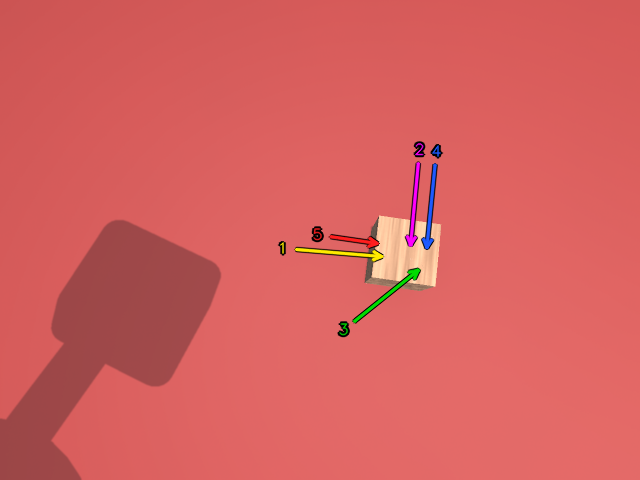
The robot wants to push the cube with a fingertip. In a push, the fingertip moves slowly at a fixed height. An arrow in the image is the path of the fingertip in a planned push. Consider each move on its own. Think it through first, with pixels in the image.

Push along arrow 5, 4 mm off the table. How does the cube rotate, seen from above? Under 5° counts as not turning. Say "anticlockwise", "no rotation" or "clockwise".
Center of mass: (400, 255)
Path: (331, 236) to (377, 243)
Looking along the push, its line passes 5 mm left of the center of mass.
Pushing on the left turns it clockwise.
Answer: clockwise

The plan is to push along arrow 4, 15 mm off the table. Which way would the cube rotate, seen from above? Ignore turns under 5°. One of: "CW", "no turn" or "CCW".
Center of mass: (400, 255)
Path: (435, 165) to (426, 247)
Looking along the push, its line passes 10 mm left of the center of mass.
Pushing on the left turns it clockwise.
Answer: CW
